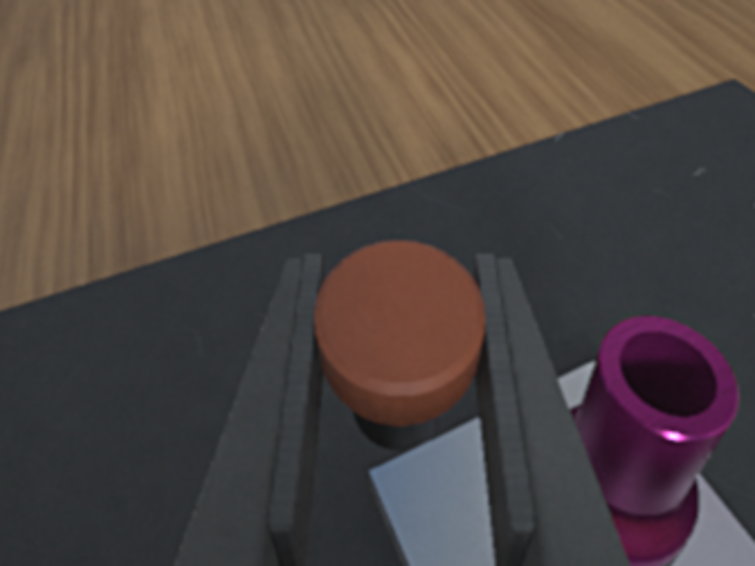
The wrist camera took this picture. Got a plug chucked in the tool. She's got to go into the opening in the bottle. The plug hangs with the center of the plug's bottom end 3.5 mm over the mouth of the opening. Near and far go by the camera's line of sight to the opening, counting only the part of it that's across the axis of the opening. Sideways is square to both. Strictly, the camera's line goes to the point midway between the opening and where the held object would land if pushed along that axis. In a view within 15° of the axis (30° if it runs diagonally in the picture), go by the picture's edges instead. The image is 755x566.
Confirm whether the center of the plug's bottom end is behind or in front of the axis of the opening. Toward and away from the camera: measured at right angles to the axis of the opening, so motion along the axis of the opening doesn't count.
in front
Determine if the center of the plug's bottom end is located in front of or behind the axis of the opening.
in front
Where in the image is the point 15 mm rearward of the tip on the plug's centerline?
(399, 355)
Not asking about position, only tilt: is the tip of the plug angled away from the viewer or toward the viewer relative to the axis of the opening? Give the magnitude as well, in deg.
5.4° away
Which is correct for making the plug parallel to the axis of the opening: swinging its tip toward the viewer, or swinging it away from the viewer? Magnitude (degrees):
5.4° toward
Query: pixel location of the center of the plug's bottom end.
(398, 401)
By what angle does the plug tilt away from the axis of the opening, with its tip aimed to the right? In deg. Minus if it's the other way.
-2.4
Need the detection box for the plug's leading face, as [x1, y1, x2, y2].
[351, 356, 444, 450]
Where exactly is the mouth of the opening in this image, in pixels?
(667, 371)
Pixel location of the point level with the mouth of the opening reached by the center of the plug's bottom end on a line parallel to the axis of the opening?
(398, 413)
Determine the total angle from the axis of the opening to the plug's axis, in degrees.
5.8
